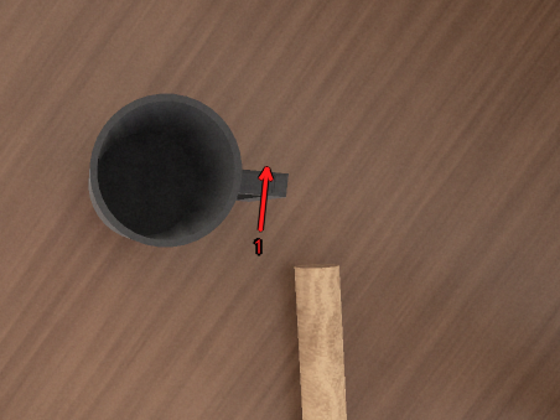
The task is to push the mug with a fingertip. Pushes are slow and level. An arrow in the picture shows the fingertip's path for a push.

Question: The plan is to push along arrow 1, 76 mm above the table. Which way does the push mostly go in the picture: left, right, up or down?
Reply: up

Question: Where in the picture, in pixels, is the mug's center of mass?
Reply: (163, 180)

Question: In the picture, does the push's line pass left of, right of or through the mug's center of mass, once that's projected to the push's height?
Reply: Right of it

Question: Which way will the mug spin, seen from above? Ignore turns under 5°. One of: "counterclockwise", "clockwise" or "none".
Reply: counterclockwise
